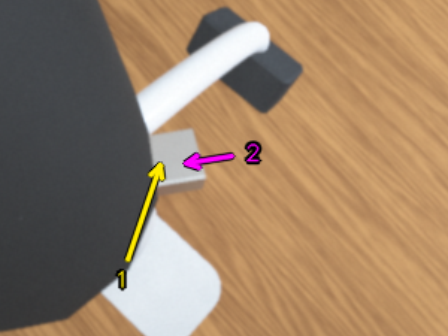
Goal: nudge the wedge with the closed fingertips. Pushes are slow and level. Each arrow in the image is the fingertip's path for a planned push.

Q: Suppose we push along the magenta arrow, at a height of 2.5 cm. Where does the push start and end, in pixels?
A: From (232, 156) to (186, 163)

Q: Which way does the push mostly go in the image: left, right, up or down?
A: left

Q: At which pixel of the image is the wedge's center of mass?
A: (167, 168)

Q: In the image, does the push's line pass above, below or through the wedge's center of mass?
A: Through it

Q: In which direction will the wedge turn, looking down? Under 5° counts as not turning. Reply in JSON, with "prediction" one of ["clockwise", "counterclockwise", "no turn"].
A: {"prediction": "no turn"}
